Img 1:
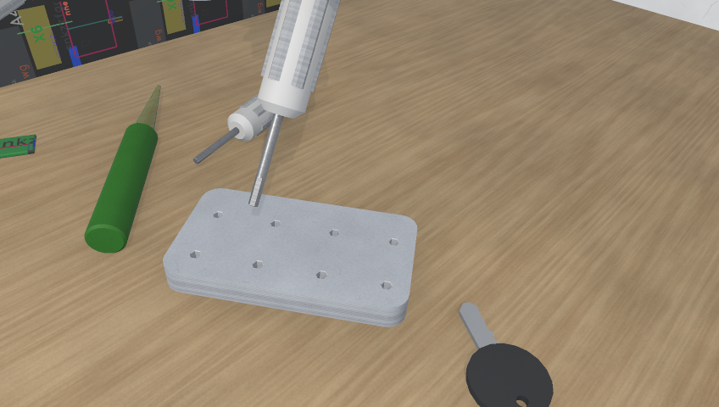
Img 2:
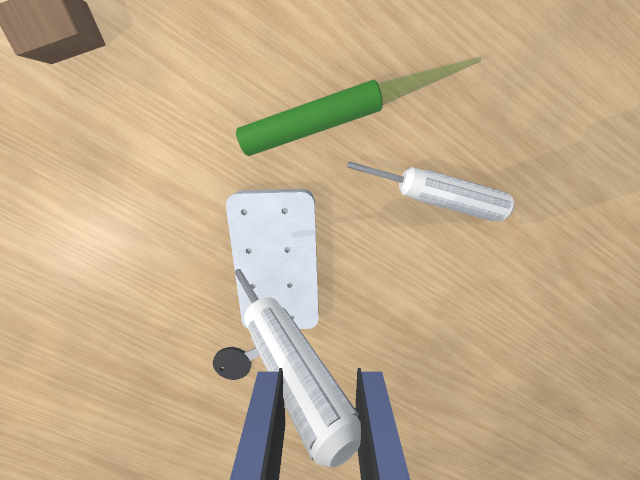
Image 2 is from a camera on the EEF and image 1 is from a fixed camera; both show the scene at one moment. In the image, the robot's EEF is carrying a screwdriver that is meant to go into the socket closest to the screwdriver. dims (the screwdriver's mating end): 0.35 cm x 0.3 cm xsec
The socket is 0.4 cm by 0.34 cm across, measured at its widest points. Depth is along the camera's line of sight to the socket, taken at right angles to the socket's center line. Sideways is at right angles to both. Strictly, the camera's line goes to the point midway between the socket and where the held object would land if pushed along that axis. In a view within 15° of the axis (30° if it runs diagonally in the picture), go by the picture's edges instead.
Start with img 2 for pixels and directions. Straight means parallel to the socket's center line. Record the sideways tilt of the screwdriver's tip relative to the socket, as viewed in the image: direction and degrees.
Left, 31°

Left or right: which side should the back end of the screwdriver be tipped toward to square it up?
Left

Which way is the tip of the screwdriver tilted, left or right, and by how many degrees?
Left, 31 degrees
